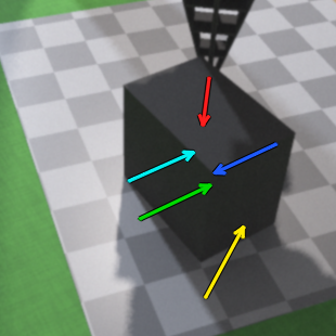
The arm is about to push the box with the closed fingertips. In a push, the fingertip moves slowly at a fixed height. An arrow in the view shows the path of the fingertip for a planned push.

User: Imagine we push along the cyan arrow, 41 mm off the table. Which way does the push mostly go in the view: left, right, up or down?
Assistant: right

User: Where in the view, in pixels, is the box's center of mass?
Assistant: (201, 156)

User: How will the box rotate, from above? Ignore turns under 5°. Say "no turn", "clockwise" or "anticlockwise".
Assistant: no turn
